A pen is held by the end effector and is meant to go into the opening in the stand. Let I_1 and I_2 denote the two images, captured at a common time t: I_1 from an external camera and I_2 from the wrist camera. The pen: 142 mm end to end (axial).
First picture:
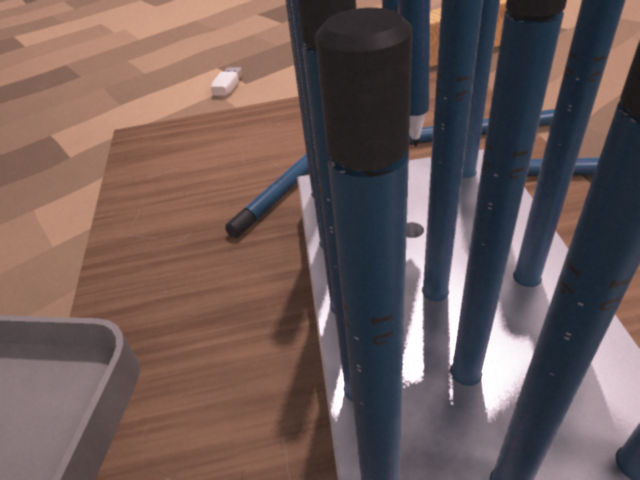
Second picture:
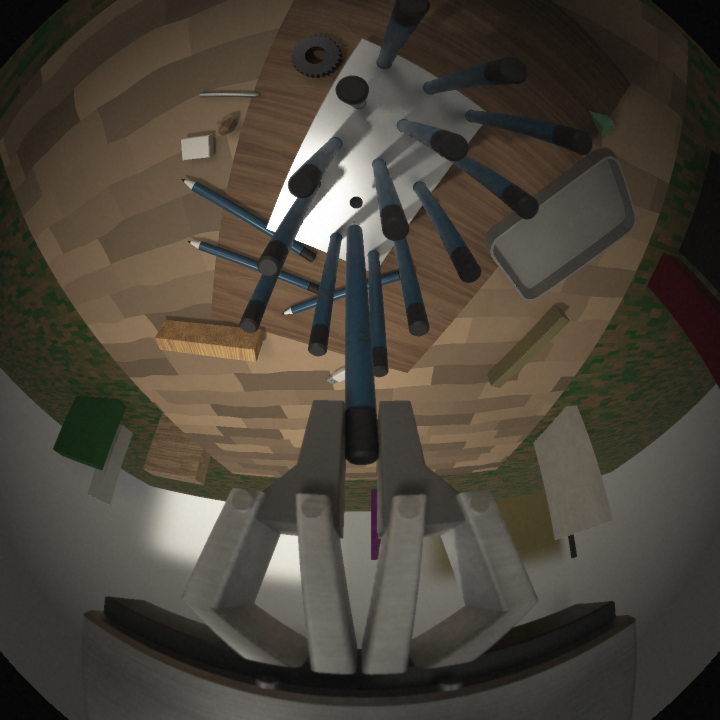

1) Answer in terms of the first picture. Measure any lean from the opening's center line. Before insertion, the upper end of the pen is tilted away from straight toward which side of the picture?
Left
